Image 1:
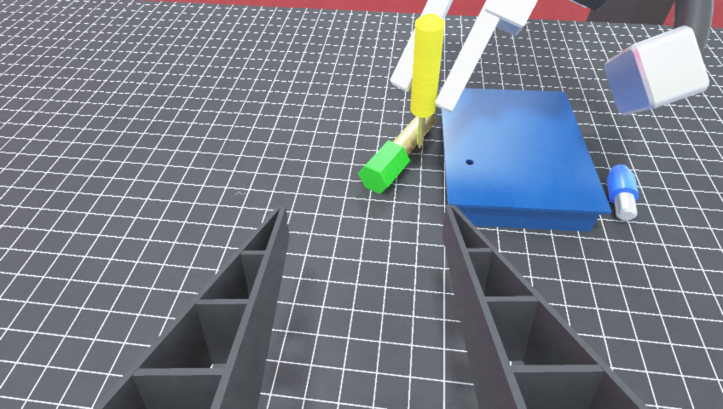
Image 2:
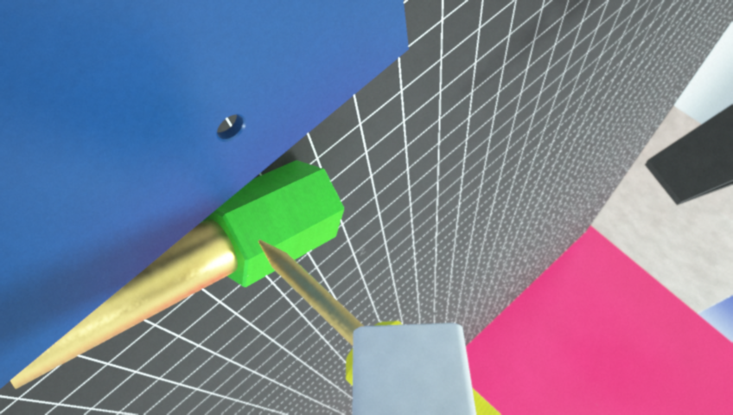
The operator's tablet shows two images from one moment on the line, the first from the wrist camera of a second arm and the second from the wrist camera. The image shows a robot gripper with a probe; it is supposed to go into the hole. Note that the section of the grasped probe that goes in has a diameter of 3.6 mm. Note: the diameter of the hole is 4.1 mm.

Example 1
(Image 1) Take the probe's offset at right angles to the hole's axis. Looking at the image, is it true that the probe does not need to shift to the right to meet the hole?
No

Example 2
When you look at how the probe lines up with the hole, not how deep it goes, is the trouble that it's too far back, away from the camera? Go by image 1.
Yes

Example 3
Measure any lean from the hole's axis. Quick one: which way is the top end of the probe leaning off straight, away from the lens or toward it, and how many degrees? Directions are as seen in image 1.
Toward the lens, 5°
